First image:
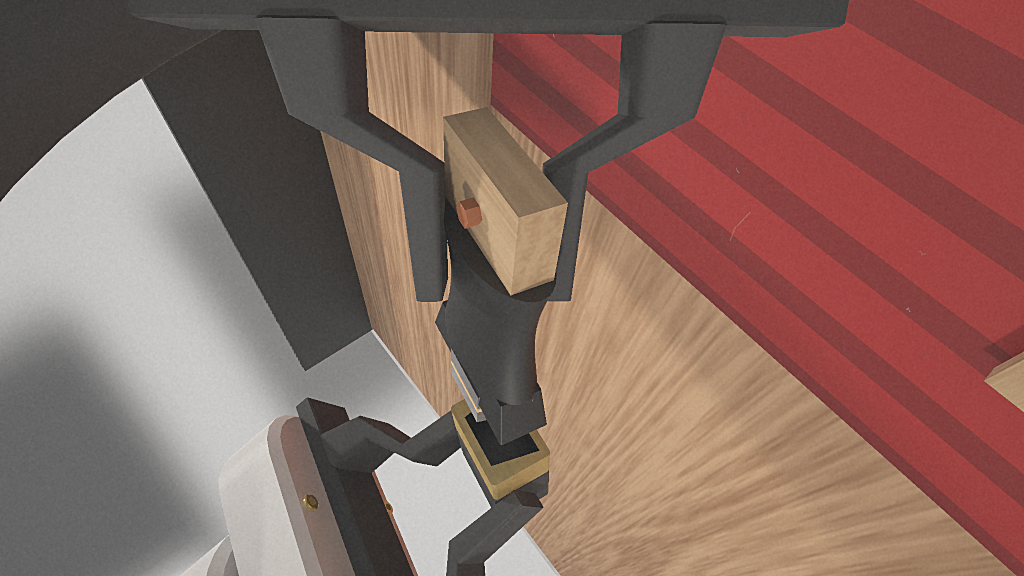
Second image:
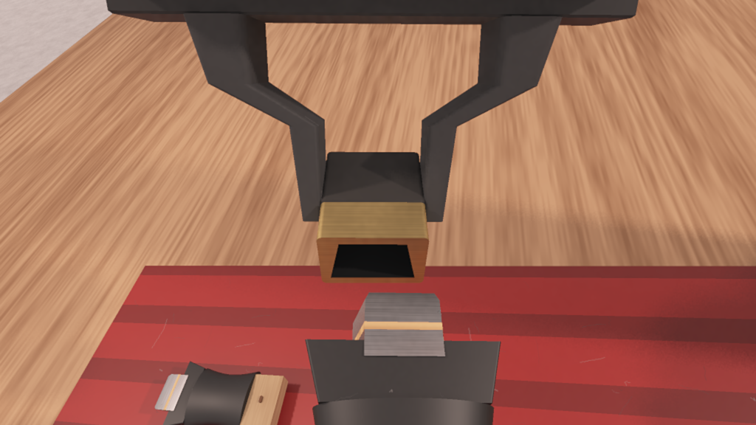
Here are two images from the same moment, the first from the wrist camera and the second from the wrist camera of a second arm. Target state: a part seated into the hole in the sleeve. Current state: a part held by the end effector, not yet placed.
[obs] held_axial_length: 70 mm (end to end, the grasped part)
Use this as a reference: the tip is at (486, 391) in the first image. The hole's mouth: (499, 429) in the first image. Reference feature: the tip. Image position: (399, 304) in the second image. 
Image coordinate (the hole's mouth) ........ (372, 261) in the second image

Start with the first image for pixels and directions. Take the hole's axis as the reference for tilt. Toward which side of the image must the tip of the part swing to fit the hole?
Right
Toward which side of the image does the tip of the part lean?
Left
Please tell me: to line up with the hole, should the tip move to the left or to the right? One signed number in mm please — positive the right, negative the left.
1.9
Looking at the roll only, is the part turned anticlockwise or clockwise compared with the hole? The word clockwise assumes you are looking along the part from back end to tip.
clockwise
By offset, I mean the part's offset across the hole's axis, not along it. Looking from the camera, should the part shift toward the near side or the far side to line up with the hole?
Near side
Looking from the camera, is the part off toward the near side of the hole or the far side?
Far side
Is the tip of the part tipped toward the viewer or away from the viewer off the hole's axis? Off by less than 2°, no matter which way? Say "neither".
toward
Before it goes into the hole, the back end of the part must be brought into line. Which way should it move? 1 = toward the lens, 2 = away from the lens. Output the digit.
1
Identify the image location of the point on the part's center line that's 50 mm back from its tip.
(495, 249)
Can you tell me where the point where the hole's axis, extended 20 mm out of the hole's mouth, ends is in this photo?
(494, 393)
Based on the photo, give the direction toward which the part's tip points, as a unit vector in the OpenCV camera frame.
[-0.07, 0.65, 0.75]
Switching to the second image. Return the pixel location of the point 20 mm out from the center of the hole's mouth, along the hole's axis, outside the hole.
(372, 343)
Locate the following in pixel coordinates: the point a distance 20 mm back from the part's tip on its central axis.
(403, 405)
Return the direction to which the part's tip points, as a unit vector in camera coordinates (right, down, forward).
[0.00, -0.79, 0.61]
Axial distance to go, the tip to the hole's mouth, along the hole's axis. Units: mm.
11.2 mm
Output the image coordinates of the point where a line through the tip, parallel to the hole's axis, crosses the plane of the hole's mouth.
(397, 262)
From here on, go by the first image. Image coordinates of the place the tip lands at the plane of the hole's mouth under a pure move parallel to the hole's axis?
(489, 411)
